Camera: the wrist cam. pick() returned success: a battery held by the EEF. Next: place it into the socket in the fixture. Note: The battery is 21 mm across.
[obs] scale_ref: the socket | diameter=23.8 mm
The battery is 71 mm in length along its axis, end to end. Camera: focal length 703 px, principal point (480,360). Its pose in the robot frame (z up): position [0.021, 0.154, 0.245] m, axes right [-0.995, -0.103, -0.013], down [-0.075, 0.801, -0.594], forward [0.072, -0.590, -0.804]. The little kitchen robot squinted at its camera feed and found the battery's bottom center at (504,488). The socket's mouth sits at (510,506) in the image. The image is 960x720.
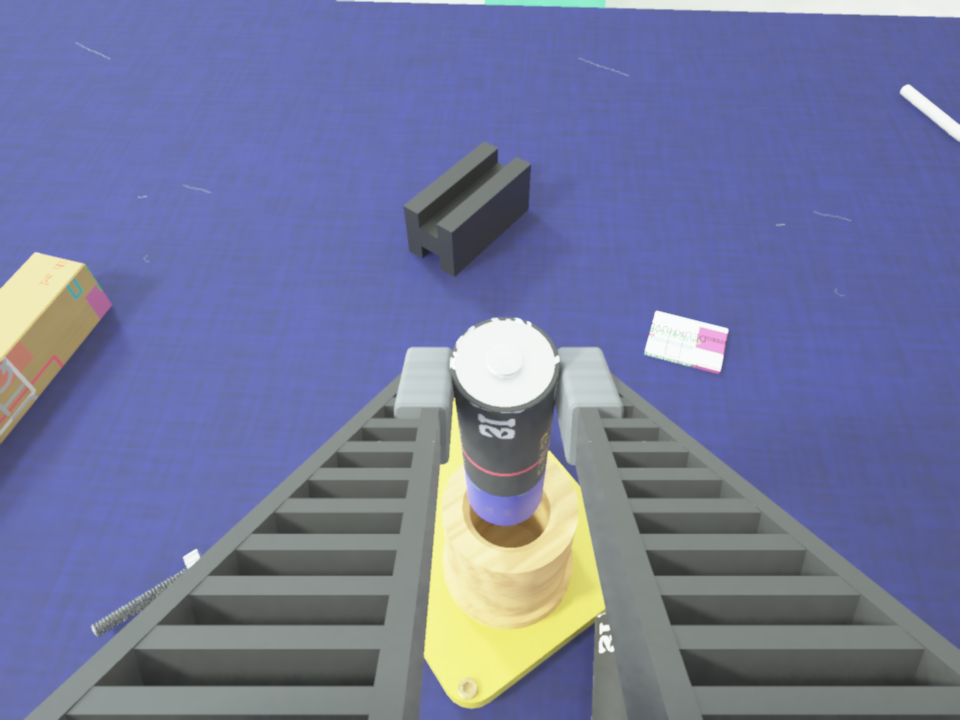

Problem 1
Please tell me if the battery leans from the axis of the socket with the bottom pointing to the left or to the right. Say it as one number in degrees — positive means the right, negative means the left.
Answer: 1
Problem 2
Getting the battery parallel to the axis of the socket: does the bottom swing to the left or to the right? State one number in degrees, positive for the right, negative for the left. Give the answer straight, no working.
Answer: -1
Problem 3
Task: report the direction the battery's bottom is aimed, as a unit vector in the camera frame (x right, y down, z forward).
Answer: [0.03, 0.50, 0.86]
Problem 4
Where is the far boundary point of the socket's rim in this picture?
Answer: (511,469)
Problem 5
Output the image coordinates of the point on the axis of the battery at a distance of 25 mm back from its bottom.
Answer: (504,453)
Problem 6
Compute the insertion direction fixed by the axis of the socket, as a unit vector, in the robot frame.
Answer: [0.00, 0.00, -1.00]
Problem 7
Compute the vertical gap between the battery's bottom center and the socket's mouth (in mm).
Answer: 11.5
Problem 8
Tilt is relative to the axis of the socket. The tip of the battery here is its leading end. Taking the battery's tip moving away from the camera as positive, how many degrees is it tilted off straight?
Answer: 6°
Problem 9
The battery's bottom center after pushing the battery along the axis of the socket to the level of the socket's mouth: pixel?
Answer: (504,506)
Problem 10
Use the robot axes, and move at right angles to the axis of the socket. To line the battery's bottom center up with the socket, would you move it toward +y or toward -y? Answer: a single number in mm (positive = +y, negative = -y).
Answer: -0.2
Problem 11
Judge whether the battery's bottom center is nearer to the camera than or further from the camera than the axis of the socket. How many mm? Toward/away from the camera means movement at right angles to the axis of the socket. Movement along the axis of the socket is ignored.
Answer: 0.2 mm nearer
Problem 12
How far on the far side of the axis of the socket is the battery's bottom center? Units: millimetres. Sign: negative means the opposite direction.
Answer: -0.2
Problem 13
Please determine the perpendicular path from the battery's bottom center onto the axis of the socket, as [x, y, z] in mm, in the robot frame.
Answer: [-1.6, -0.2, 0.0]
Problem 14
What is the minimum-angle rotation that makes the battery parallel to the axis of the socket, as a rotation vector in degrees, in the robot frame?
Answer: [6, 0, 0]
